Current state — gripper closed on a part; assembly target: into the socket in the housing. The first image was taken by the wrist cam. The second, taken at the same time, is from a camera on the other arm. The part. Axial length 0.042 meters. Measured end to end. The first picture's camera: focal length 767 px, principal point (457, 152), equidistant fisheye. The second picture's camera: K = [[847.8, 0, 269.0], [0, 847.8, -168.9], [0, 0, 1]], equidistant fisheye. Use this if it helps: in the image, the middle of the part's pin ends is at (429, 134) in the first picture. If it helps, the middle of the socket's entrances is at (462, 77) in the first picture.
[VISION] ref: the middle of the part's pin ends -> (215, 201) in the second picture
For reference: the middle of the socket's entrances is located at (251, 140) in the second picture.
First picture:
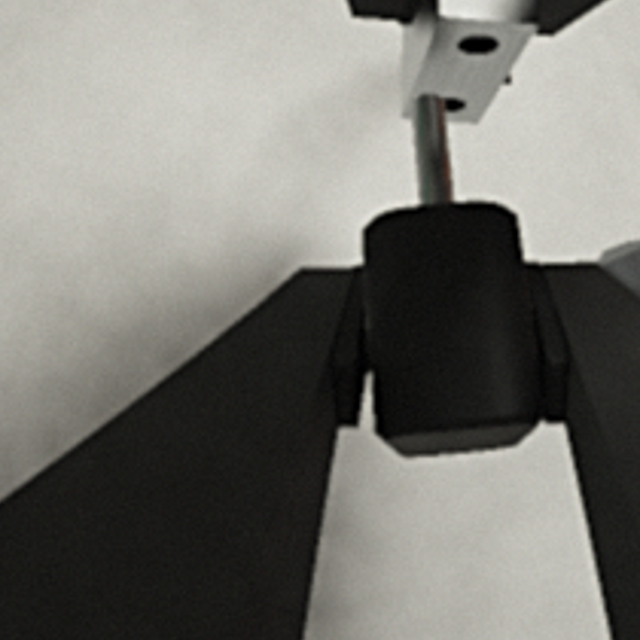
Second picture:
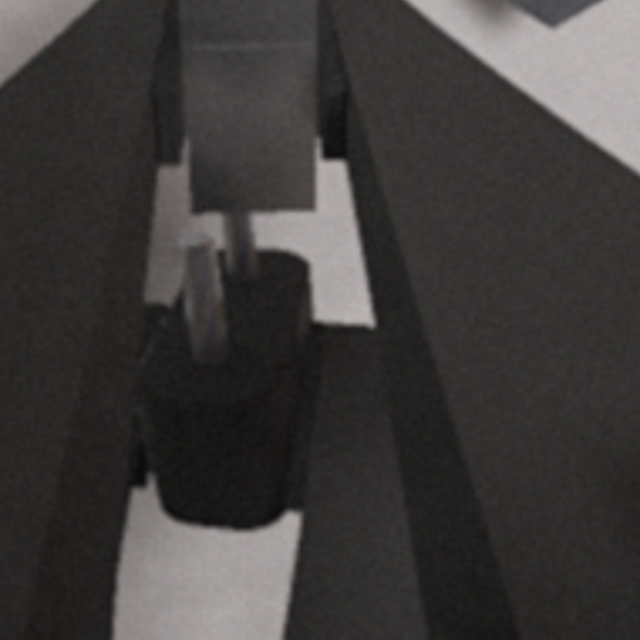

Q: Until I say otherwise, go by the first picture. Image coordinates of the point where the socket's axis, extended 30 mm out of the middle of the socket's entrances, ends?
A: (467, 285)

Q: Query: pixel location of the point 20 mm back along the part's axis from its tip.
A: (443, 273)

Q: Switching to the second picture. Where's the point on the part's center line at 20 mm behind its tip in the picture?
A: (230, 327)

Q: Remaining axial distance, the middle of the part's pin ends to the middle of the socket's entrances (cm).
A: 0.90 cm

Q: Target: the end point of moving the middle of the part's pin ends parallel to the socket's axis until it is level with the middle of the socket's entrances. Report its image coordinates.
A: (211, 139)

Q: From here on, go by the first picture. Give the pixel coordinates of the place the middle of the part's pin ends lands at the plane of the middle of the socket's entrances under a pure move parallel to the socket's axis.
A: (429, 76)

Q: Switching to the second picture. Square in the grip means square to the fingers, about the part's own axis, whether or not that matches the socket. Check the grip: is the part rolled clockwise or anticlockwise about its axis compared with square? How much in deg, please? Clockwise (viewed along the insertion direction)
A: 0 deg

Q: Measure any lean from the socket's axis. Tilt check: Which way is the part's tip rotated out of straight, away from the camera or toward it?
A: The tip is rotated 6° away from the camera.

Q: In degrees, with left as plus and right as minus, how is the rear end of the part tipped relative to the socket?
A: -3°

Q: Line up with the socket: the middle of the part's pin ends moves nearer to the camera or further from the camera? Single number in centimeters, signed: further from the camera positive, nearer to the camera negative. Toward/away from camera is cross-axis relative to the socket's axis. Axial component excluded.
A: -0.07

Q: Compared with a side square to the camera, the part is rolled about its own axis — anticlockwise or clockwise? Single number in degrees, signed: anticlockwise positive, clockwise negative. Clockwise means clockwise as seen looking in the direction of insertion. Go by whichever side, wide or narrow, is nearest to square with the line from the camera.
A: +17

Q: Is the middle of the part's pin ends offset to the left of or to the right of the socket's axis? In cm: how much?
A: 0.47 cm left

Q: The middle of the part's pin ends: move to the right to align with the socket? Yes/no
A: yes

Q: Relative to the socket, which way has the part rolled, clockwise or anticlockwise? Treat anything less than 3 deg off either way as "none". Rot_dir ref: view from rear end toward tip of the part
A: anticlockwise

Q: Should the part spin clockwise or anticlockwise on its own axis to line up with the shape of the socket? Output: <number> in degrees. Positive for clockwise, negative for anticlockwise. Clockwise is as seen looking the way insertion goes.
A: +12

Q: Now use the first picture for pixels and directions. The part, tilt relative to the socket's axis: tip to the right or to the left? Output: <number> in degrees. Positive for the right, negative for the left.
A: -5

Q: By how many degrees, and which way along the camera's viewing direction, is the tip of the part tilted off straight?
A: 5° away from the camera

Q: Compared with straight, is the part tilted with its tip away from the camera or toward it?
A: It's tilted with its tip away from the camera.
